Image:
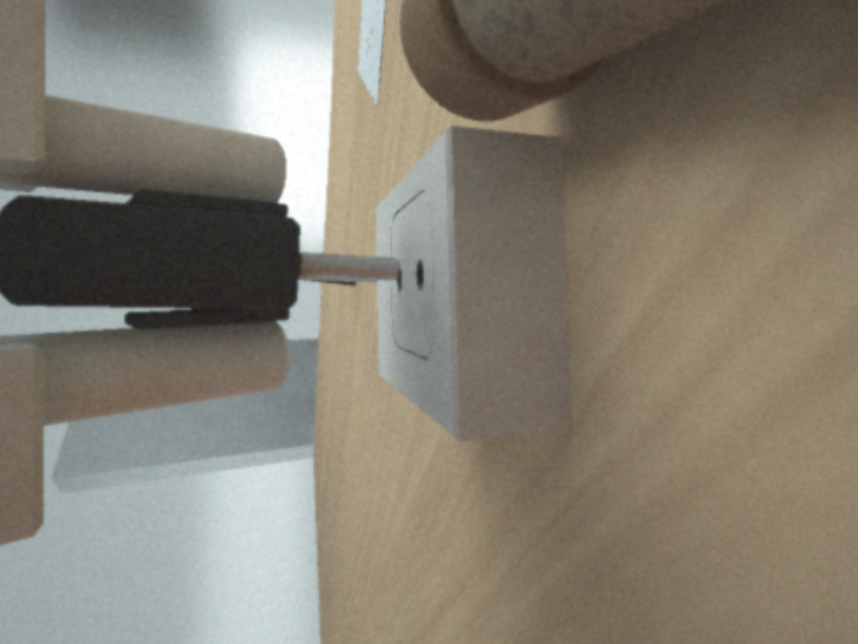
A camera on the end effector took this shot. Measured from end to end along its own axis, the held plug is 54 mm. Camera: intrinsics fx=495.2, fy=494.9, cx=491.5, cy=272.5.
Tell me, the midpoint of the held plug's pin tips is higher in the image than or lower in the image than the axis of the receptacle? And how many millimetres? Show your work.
Tip at (387, 271), receptacle at (408, 277)
Gap along the axis ≈ 4.2 mm
Pushed straight in, it lands at (408, 270)
Its miss has a component of 6.5 px up in the image
Scale that way ≈ 4.83 px/mm
Offset = 6.5 / 4.83 = 1.3 mm
So: Higher, 1.3 mm
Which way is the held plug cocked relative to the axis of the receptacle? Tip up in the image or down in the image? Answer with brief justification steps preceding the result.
Tip at (387, 271)
50 mm back along its center line: (83, 257)
If it were straight, that would be at (85, 273)
The difference has a component of 16.2 px up in the image
At about 6.04 px/mm, that's 16.2 / 6.04 = 2.7 mm
Its back end leans asin(2.7 / 50) = 3° that way, so its tip points down in the image
So: Down
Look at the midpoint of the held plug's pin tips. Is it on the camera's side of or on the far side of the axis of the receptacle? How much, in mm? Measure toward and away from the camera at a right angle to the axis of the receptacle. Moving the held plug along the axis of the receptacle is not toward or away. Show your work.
Tip at (387, 271), receptacle at (408, 277)
Gap along the axis ≈ 4.2 mm
Pushed straight in, it lands at (408, 270)
Its miss has a component of 0.6 px away from the camera
Scale that way ≈ 1.06 px/mm
Offset = 0.6 / 1.06 = 0.6 mm
So: Far side, 0.6 mm
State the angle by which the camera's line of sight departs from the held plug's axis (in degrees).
79 degrees
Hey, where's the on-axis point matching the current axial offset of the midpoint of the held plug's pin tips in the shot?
(388, 277)
